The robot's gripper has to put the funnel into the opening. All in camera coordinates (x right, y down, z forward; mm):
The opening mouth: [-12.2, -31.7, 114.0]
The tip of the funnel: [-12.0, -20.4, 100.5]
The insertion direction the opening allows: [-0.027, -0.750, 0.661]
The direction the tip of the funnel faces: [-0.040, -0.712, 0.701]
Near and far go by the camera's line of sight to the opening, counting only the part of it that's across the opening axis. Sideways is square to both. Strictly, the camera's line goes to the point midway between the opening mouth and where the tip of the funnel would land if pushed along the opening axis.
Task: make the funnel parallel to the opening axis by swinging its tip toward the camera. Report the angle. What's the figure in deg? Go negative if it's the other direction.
3
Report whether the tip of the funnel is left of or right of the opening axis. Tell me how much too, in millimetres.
left, 1 mm
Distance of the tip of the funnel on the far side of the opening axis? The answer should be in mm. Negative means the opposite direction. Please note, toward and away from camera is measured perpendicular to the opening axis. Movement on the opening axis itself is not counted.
-3
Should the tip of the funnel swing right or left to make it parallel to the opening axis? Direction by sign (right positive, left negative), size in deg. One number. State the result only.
0
